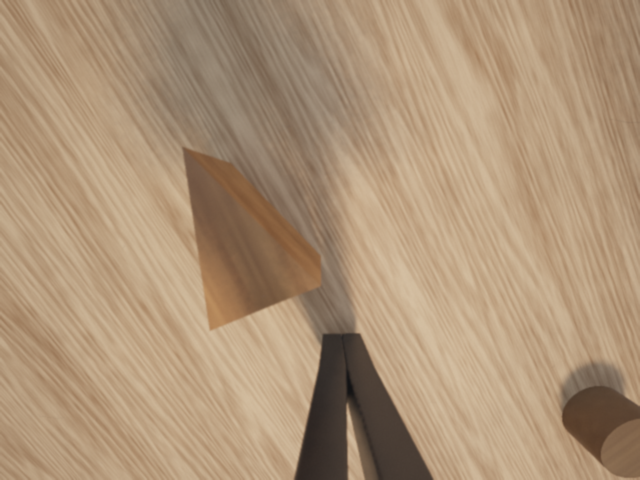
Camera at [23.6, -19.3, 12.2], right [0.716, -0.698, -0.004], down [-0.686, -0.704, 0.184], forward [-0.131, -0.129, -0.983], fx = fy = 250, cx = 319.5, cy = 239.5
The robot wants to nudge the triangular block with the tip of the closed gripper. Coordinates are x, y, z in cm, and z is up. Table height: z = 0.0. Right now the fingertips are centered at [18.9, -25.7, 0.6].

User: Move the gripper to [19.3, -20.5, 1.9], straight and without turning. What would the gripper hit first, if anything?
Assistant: The triangular block

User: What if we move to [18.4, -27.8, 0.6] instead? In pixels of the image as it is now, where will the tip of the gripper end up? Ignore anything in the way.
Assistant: [361, 380]

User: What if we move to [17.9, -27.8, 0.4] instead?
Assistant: [355, 382]
